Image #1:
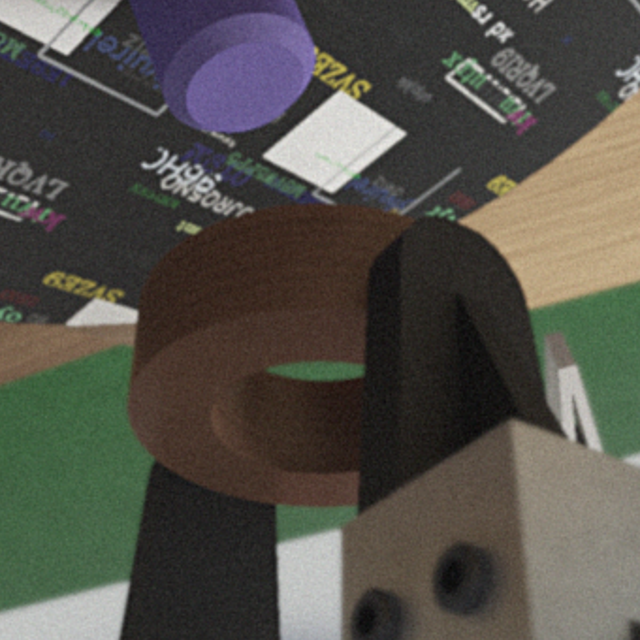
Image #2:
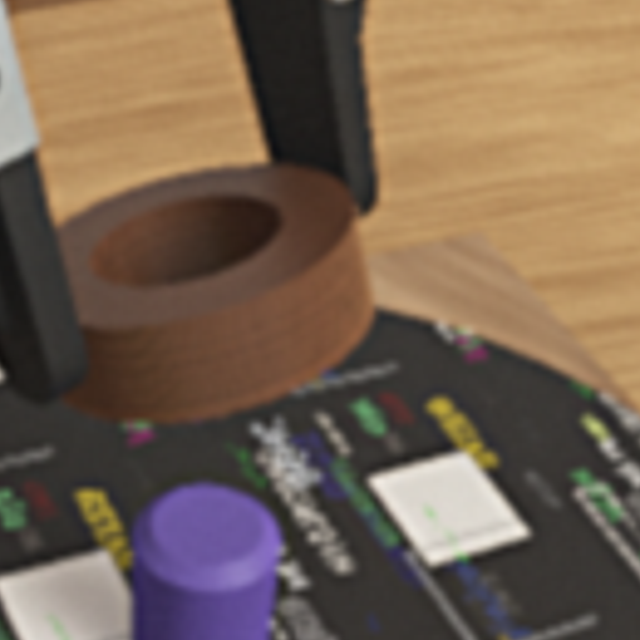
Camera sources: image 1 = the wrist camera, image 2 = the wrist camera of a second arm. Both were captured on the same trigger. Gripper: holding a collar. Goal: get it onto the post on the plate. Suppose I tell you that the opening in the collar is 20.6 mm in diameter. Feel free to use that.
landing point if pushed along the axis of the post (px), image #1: (235,101)
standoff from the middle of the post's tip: 29.8 mm

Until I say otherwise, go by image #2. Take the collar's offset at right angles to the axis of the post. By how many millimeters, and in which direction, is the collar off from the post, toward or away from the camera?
1.2 mm toward the camera

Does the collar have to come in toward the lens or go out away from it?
out
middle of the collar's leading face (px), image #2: (209,333)
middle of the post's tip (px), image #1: (245,89)
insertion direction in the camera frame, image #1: [-0.33, -0.85, 0.41]

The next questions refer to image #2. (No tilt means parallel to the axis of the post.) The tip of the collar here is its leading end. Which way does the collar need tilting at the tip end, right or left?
Left

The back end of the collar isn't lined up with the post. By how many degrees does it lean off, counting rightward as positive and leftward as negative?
-17°

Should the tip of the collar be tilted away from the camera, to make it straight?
Yes
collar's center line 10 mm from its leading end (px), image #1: (321,411)
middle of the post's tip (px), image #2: (207,525)
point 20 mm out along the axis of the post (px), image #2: (218,396)
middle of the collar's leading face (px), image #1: (322,324)
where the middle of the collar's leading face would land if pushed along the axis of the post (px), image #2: (193,531)
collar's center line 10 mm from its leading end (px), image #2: (188,249)
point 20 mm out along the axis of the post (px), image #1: (303,233)

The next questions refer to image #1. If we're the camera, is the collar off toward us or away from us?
away from us

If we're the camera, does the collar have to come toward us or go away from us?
toward us
